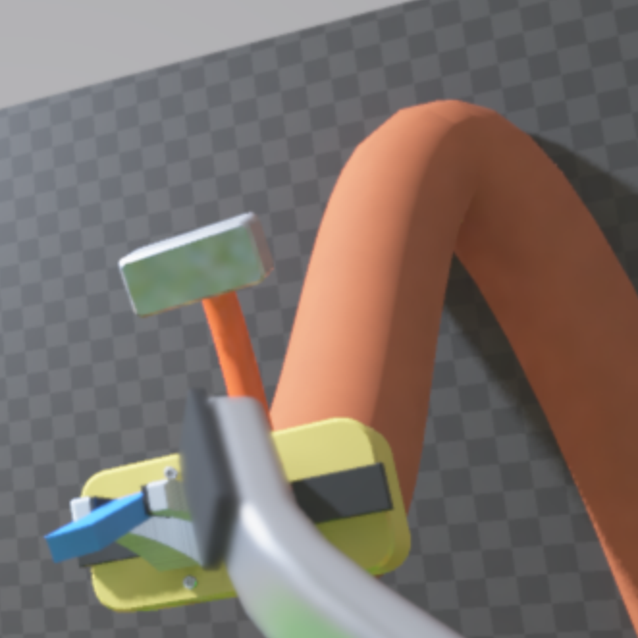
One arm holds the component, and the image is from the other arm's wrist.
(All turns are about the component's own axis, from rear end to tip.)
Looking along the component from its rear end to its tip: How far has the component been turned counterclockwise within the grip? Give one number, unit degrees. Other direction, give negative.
-5
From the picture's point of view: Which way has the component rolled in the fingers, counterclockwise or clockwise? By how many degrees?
Counterclockwise, 5°
